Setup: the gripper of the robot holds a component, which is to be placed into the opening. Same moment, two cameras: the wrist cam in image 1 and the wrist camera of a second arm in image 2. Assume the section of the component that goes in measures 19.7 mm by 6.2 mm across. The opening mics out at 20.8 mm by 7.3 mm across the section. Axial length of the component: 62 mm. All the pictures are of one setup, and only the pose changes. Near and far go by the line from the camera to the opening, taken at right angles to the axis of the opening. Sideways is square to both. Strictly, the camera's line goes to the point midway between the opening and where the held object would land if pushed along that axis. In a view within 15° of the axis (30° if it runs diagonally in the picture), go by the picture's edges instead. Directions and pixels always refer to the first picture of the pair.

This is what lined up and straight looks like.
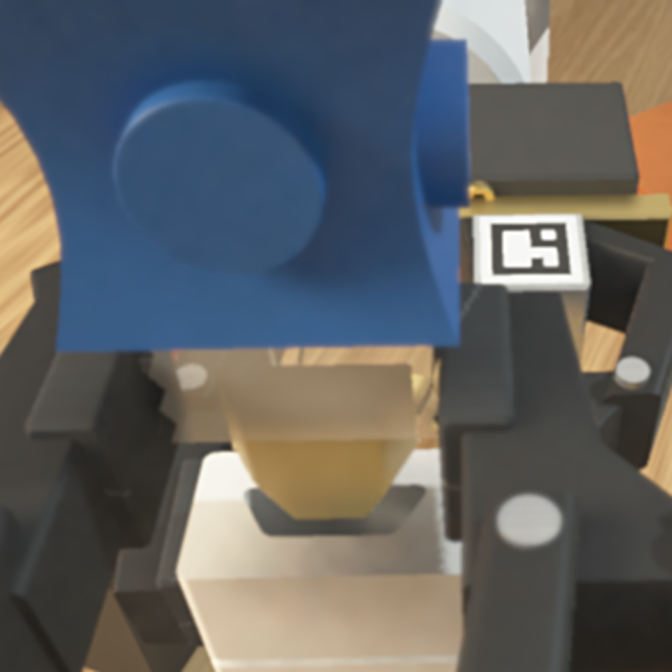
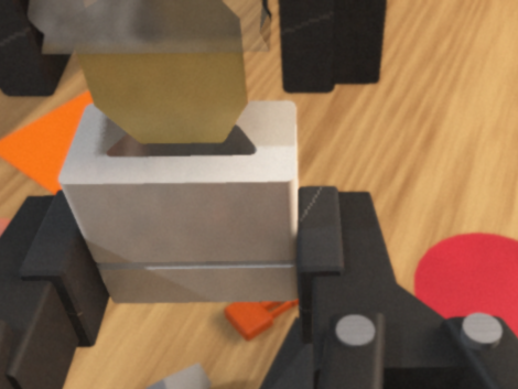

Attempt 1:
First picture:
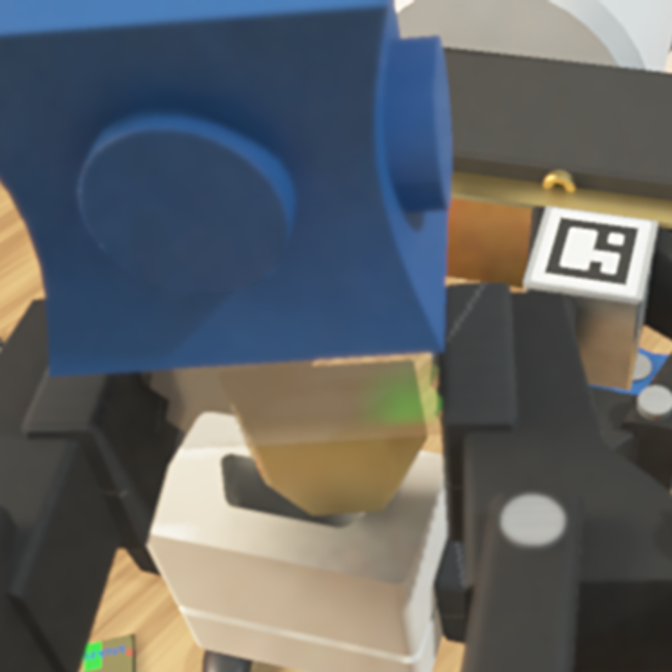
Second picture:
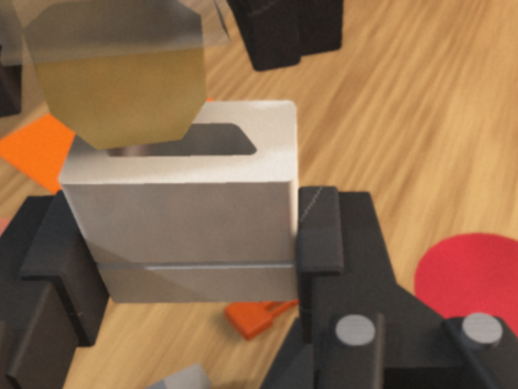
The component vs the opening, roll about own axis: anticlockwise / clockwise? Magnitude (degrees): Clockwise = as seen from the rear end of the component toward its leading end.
Anticlockwise, 15°
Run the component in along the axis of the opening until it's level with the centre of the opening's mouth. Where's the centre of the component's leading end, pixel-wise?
[348, 503]
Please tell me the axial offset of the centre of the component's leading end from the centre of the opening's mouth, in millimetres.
1 mm

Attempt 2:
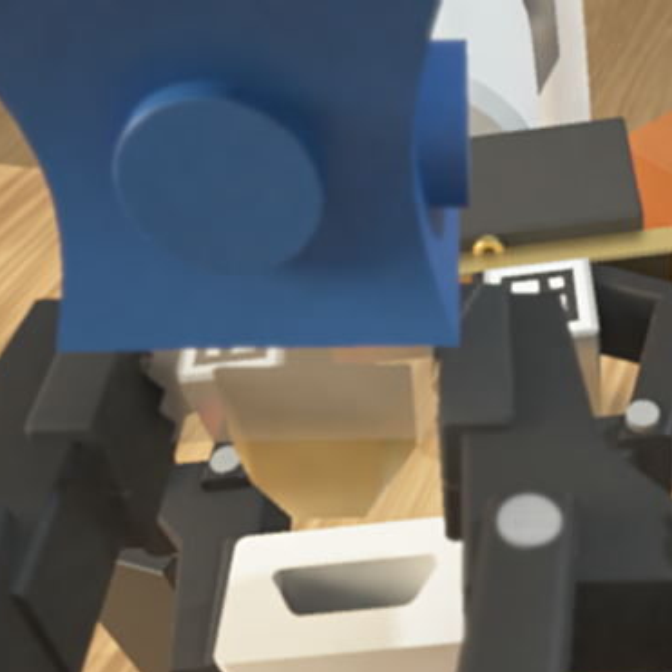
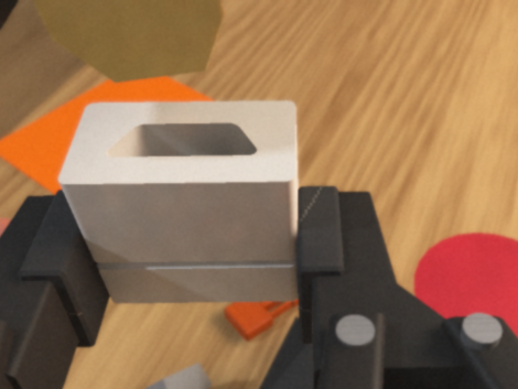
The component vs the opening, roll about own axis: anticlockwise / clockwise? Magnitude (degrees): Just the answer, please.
0°
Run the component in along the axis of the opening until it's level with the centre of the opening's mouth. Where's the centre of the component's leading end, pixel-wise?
[358, 570]
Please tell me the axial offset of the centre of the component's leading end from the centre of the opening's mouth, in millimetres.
13 mm
